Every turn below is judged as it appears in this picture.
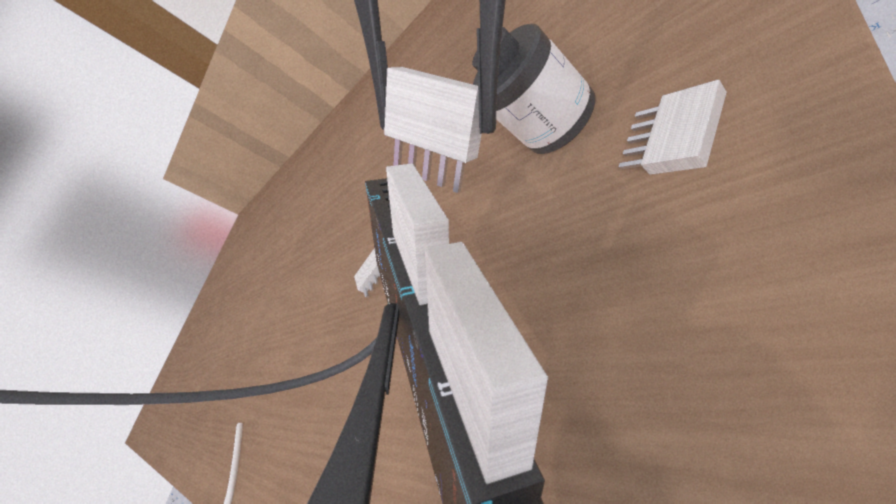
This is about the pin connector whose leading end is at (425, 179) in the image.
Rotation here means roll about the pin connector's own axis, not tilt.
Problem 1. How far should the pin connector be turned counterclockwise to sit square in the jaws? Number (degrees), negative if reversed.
-2
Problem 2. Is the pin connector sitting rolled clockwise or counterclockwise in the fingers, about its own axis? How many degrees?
2 degrees counterclockwise
